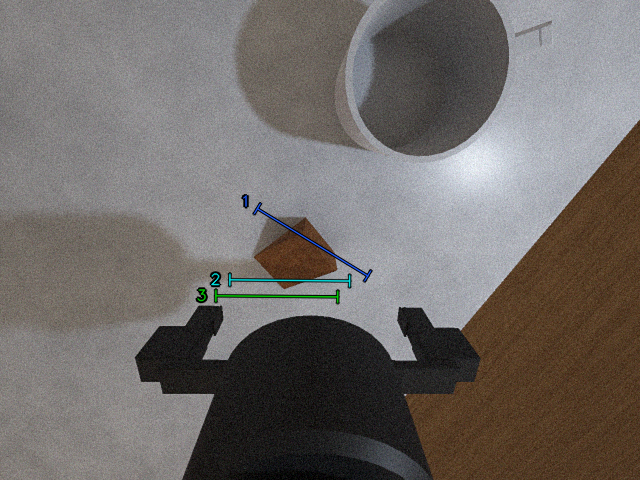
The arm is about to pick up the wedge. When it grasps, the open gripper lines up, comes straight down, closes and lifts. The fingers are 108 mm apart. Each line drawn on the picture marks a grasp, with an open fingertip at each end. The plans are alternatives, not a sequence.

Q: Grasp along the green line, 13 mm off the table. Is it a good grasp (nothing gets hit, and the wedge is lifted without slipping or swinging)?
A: No

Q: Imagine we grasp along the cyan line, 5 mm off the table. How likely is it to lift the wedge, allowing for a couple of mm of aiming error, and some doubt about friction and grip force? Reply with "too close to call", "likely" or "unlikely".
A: unlikely

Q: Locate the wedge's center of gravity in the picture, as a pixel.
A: (301, 254)
